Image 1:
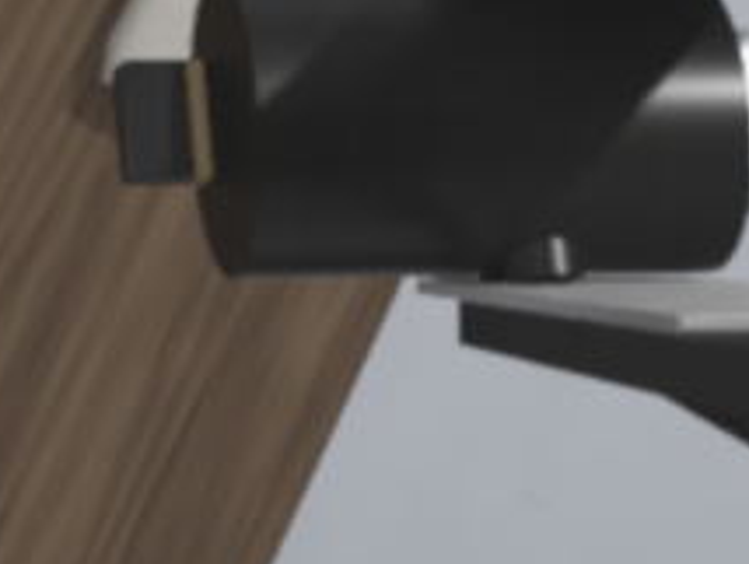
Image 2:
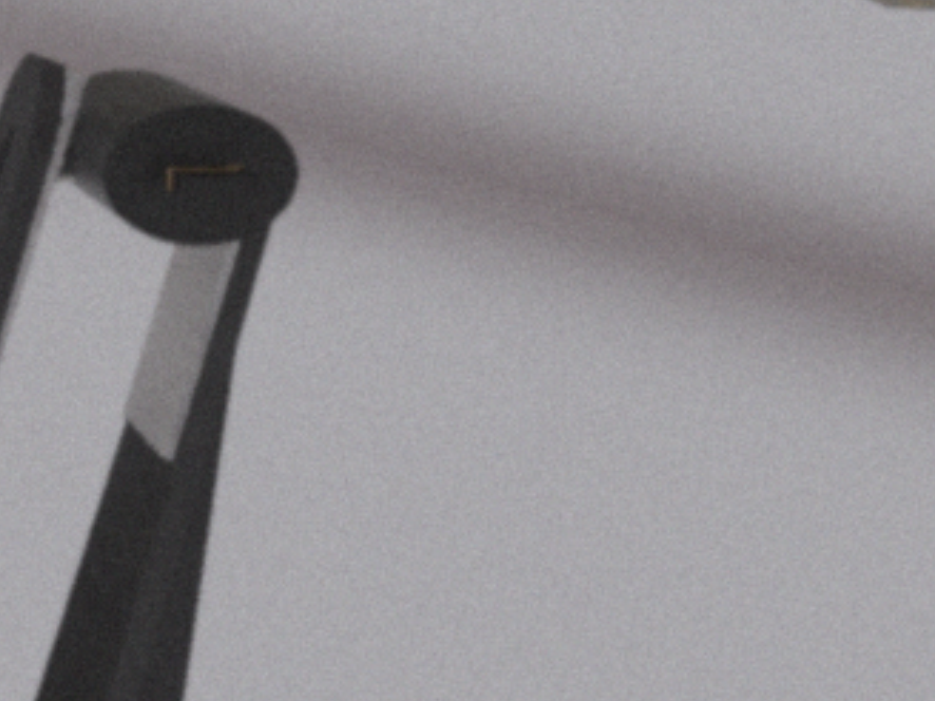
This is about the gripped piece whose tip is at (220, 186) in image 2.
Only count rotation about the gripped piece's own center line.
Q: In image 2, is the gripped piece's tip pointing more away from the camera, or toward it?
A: Toward
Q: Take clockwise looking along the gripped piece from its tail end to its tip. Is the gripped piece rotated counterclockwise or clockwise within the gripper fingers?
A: Clockwise
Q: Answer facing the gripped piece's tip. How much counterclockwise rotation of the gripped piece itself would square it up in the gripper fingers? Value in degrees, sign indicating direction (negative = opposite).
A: -16
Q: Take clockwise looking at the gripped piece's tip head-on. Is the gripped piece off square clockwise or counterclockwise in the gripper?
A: Counterclockwise
